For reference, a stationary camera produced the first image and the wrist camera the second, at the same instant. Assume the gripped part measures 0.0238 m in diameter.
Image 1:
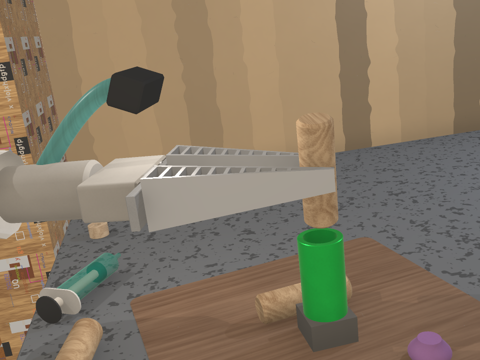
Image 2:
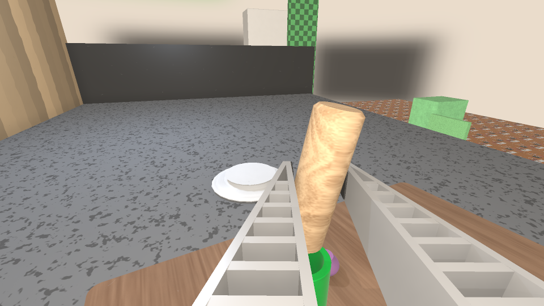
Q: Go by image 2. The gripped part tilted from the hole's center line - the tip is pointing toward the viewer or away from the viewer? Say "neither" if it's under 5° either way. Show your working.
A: If it were straight, the gripped part would be seen about 49° from end-on
It's seen about 52° from end-on
Its back end leans 52 - 49 = 3° away from the viewer, so its tip points toward the viewer
Answer: neither

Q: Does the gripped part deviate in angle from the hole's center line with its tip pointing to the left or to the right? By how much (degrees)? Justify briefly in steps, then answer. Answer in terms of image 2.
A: Tip at (301, 240)
50 mm back along its center line: (324, 160)
If it were straight, that would be at (305, 159)
The difference has a component of 18.9 px to the right
At about 2.06 px/mm, that's 18.9 / 2.06 = 9.2 mm
Its back end leans asin(9.2 / 50) = 11° that way, so its tip points to the left
Answer: Left, 11°

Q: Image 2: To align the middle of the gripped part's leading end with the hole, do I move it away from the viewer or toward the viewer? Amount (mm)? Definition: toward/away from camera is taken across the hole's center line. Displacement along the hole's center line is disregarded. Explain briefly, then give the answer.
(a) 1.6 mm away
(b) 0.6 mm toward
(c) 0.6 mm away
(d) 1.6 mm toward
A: Image 2: tip at (301, 240), hole at (302, 257)
Image 1: tip at (321, 220), hole at (319, 236)
Let g be the gap along the axis, d the offset away from image 2's camera, and s the offset to the right in image 2
s ≈ -1.5 mm
In image 2 it looks 9.1 mm out along the axis: 0.71 g + 0.7 d = 9.1
In image 1 it looks 1.8 mm across the axis (right is positive): 0.99 d - 0.17 s = 1.8
Solving: g = 11.3 mm, d = 1.6 mm
Answer: d
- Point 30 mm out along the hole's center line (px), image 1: (316, 196)
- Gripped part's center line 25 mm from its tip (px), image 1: (319, 189)
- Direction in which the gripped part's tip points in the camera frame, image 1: [0.13, 0.88, 0.46]
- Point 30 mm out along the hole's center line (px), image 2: (305, 214)
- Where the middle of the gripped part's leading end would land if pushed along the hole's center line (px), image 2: (300, 255)
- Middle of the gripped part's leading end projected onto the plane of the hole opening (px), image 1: (322, 235)

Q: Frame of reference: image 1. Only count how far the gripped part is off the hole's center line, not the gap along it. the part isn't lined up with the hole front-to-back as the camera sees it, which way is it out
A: back, away from the camera
